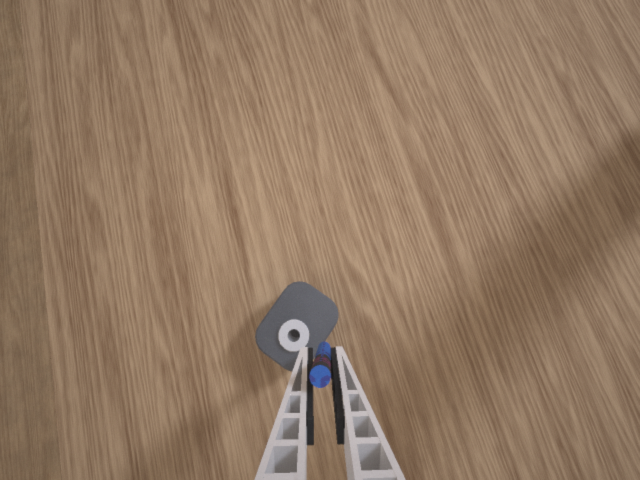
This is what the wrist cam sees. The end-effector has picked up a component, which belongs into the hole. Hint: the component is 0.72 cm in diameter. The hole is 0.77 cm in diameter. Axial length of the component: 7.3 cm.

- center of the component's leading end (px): (324, 348)
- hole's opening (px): (293, 335)
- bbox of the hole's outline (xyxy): [287, 329, 300, 342]
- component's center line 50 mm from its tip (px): (321, 364)
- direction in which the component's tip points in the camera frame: [0.03, 0.22, 0.98]
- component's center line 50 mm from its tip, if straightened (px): (329, 364)
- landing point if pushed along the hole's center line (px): (323, 345)

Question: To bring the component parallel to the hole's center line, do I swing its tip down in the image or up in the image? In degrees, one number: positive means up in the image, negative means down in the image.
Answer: +0.4

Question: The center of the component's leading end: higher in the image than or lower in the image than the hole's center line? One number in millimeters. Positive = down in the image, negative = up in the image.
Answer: +6

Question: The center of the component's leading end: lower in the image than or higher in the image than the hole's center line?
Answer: lower

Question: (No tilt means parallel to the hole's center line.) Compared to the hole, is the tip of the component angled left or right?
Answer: Right.

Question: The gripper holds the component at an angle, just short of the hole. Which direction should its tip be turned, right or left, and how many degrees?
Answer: Left, 3.7 degrees
